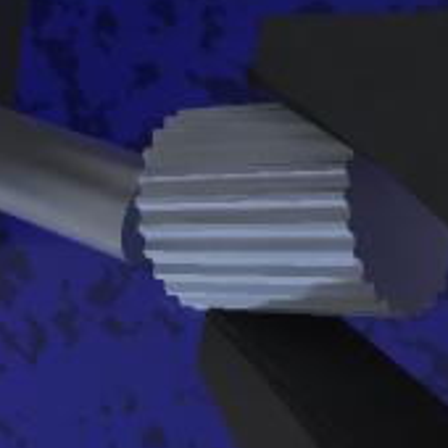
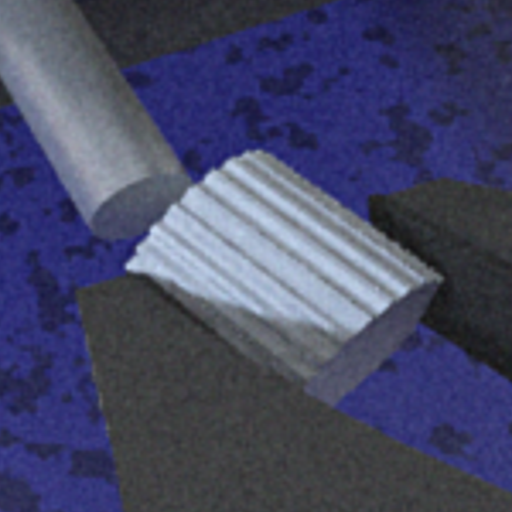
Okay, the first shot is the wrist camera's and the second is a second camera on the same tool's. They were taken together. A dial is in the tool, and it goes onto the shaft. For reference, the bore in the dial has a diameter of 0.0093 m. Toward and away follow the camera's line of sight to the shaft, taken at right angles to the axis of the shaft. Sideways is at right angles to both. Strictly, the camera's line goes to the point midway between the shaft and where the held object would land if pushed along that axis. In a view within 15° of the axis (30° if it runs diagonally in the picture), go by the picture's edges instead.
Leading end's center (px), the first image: [196, 208]
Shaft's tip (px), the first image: [154, 215]
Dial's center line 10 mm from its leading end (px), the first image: [322, 206]
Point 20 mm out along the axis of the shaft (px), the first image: [402, 307]
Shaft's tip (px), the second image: [141, 207]
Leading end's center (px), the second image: [194, 227]
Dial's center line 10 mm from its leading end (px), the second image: [297, 307]
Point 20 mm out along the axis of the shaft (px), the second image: [265, 404]
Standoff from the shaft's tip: 4.0 mm
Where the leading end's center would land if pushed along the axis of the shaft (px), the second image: [170, 190]
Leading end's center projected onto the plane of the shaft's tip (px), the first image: [150, 192]
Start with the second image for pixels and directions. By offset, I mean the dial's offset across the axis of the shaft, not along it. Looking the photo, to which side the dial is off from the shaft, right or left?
Right
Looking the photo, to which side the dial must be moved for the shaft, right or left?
Left
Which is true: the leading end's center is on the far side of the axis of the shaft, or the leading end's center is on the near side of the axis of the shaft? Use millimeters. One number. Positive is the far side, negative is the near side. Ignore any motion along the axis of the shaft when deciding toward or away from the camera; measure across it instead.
-0.2
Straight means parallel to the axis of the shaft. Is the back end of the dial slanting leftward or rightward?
It slants rightward.
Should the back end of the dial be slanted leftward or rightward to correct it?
It should be slanted leftward.
